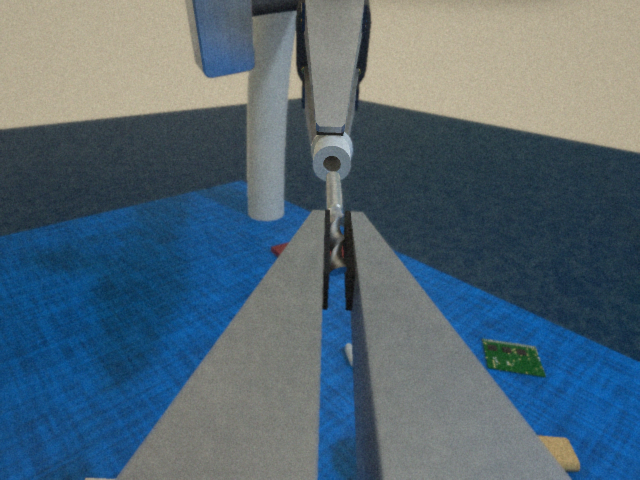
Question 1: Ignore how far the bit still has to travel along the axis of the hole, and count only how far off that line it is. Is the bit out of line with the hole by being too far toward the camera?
Yes
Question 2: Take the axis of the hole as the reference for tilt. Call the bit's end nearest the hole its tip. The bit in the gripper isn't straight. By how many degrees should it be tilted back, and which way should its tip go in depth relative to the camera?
4°, tip away from the camera
